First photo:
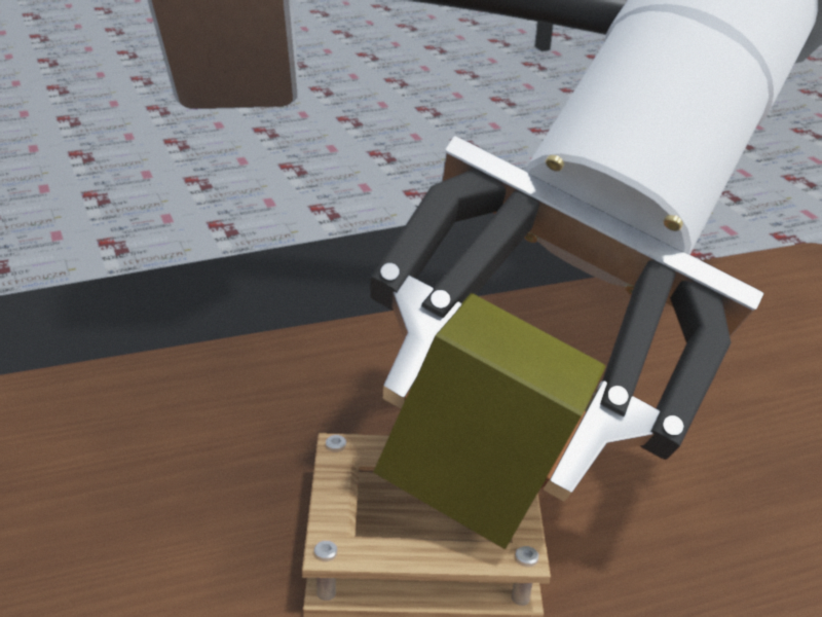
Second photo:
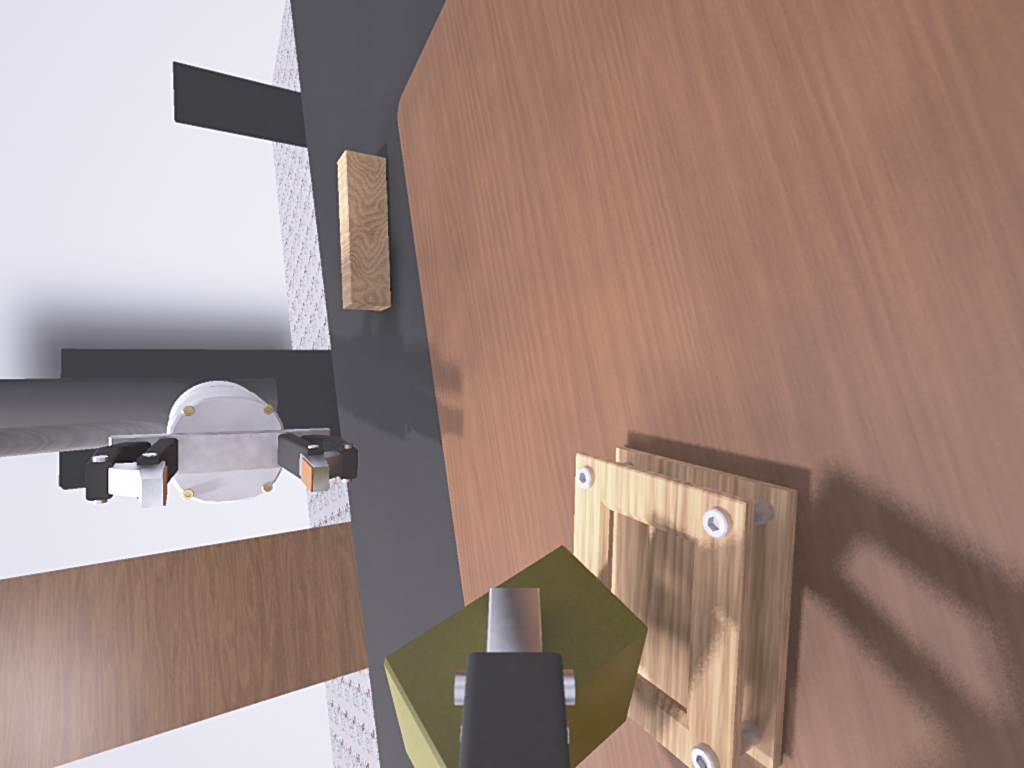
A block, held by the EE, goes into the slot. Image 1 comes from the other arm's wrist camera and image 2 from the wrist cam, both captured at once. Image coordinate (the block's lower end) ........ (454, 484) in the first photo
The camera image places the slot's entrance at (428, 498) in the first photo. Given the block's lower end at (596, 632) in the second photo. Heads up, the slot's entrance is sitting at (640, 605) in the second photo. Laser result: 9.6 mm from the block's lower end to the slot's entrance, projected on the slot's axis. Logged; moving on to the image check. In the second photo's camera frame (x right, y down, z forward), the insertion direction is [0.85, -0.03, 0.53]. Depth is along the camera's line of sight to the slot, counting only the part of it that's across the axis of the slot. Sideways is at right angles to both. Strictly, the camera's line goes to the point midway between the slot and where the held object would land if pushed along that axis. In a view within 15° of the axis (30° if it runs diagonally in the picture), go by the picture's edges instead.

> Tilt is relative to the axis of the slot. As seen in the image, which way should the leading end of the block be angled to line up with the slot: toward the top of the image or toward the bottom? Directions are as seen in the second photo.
bottom

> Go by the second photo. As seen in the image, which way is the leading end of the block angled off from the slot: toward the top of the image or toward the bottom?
top

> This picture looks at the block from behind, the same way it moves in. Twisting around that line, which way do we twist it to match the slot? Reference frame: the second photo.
Counterclockwise.

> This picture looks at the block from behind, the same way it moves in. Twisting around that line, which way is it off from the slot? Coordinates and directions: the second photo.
Clockwise.

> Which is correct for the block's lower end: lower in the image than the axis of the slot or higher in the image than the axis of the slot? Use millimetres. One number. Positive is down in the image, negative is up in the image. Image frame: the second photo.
2

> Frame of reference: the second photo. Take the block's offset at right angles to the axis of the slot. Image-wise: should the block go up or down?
Up

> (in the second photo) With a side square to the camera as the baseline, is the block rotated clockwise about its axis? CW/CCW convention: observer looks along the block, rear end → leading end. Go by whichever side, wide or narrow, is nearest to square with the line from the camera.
No

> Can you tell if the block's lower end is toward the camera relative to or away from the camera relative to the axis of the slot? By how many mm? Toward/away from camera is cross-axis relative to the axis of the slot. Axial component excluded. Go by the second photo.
Away, 8 mm

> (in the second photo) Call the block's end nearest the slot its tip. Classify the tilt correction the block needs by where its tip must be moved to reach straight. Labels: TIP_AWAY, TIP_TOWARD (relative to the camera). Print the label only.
TIP_AWAY
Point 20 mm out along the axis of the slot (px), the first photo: (432, 442)
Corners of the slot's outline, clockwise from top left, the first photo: (359, 462), (496, 466), (504, 536), (354, 532)
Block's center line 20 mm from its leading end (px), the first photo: (483, 429)
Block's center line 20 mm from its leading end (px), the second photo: (530, 683)
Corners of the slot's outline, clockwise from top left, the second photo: (605, 509), (690, 544), (682, 716), (600, 654)
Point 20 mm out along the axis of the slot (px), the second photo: (575, 628)
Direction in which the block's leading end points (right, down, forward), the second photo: [0.80, -0.33, 0.50]
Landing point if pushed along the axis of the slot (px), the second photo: (626, 621)
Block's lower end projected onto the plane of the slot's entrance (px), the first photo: (452, 511)

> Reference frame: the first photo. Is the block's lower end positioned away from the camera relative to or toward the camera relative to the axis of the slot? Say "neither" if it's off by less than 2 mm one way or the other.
Toward

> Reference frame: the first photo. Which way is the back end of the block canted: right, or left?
It's canted right.
